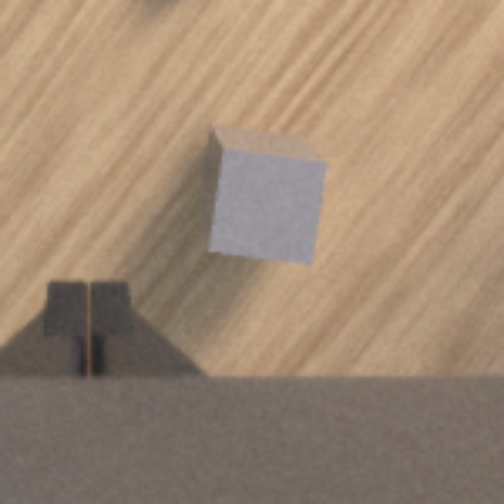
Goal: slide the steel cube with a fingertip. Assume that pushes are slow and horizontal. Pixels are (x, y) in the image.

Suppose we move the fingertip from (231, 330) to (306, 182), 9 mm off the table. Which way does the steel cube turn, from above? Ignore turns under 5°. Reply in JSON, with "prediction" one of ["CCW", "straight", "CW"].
{"prediction": "CCW"}
